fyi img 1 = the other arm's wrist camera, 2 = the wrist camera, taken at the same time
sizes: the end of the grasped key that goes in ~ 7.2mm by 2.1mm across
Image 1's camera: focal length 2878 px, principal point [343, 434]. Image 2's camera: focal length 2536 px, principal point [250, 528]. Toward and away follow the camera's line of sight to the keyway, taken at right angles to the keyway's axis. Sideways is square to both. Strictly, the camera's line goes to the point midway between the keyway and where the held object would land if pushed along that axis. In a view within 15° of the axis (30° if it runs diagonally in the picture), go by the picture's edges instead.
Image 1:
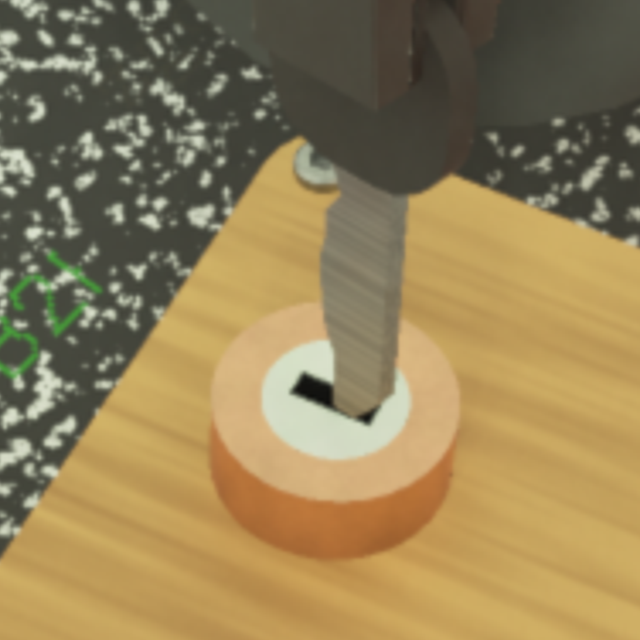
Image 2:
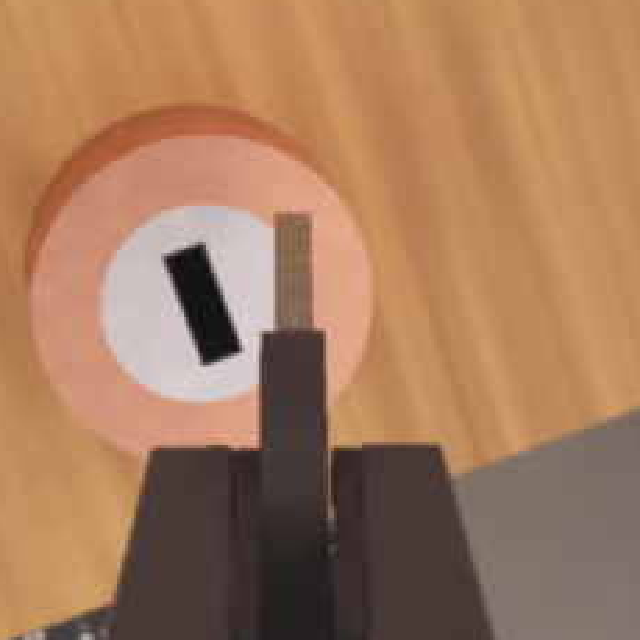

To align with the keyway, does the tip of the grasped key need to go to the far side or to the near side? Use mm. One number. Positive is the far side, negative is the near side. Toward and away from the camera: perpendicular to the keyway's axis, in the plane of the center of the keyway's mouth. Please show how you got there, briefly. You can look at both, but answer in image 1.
Image 1: tip at [352, 406], keyway at [335, 398]
Image 2: tip at [293, 248], keyway at [203, 304]
Let g be the gap along the axis, d the offset away from image 1's camera, and s the offset to the right in image 1
s ≈ 1.5 mm
In image 1 it looks -0.5 mm out along the axis: 0.6 g + 0.8 d = -0.5
In image 2 it looks 6.4 mm across the axis (right is positive): -0.93 d - 0.36 s = 6.4
Solving: g = 9.1 mm, d = -7.5 mm
So: 7.5

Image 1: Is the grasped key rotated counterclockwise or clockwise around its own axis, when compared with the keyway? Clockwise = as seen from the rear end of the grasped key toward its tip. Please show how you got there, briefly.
Across its tip, its midline runs from [342, 400] to [362, 412]
Matched to the keyway, that would run from [340, 402] to [364, 410]
So it's rolled about 17° clockwise
So: clockwise

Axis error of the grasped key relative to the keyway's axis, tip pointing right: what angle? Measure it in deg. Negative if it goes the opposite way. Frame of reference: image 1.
1

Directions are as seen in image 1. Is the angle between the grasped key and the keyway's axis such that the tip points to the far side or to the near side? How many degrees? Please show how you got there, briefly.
If it were straight, the grasped key would be seen about 37° from end-on
It's seen about 48° from end-on
Its rear end leans 48 - 37 = 11° to the far side, so its tip points to the near side
So: 11° to the near side

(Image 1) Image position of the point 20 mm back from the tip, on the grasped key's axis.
[363, 220]

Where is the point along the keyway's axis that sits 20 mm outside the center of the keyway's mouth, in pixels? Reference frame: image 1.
[347, 254]

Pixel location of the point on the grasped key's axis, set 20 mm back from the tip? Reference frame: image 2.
[295, 397]

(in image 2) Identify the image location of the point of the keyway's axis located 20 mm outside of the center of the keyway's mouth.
[240, 402]

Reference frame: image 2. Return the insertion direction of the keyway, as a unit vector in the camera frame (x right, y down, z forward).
[-0.12, -0.36, 0.92]

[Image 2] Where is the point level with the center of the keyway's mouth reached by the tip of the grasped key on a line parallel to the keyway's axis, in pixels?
[274, 212]

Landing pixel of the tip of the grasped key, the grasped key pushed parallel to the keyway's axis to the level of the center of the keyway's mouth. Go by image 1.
[347, 467]

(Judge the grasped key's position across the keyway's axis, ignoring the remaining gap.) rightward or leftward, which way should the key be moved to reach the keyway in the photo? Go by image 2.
leftward

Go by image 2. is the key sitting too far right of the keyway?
yes
